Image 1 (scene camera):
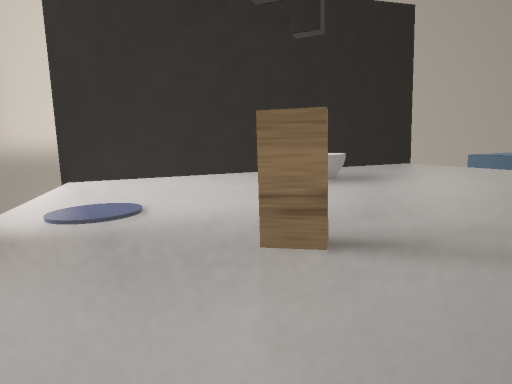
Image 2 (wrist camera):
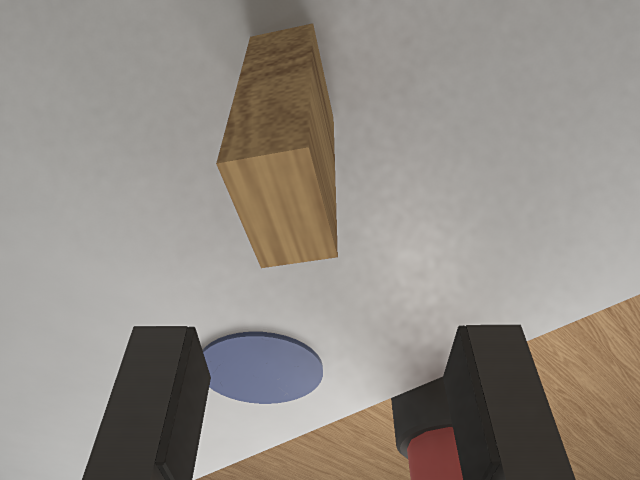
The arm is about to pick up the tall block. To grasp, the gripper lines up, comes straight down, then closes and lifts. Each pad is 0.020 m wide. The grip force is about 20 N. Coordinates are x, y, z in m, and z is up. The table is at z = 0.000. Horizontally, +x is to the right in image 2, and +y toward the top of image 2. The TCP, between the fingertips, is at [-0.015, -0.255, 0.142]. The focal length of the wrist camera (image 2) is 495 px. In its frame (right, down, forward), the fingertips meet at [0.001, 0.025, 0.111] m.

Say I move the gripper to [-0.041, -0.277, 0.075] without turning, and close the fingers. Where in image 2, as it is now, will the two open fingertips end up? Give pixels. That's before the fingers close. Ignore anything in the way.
[171, 224] and [327, 223]

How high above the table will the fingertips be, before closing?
0.075 m

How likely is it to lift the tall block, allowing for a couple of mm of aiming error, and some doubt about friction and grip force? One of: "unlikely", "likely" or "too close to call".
unlikely

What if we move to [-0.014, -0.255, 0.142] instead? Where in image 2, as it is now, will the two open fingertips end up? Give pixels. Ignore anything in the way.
[209, 352] and [454, 351]

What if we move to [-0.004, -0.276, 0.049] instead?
[280, 177] and [421, 176]
